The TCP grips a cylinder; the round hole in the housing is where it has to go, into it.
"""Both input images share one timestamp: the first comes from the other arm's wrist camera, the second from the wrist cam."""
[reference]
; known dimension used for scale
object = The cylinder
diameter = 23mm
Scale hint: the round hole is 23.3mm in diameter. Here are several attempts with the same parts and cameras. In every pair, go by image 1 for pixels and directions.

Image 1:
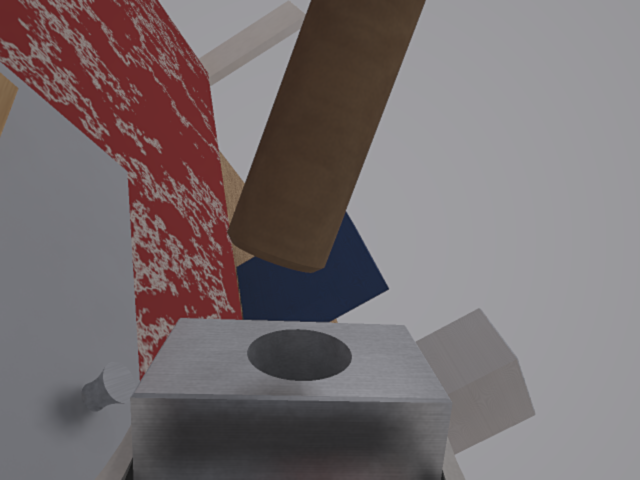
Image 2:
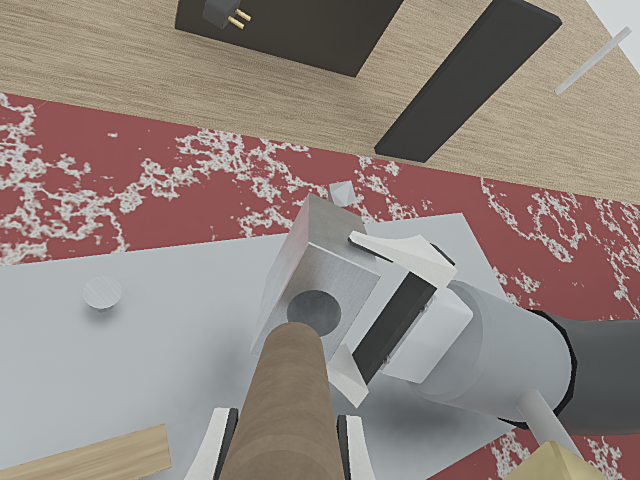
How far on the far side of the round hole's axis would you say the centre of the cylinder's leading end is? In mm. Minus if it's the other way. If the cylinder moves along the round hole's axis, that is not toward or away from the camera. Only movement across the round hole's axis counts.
6
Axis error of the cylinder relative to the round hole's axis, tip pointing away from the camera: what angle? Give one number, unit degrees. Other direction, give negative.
-8
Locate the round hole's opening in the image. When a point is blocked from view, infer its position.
(299, 352)

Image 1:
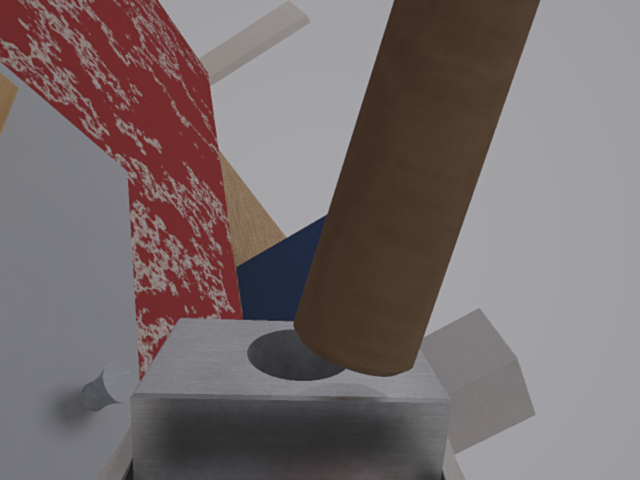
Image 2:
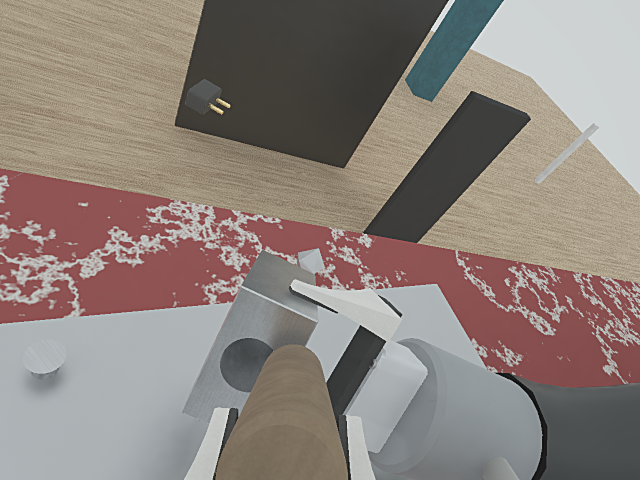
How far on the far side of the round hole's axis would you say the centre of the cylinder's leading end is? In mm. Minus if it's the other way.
-15
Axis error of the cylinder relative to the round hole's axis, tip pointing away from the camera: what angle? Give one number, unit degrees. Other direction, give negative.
-8
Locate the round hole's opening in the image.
(299, 352)
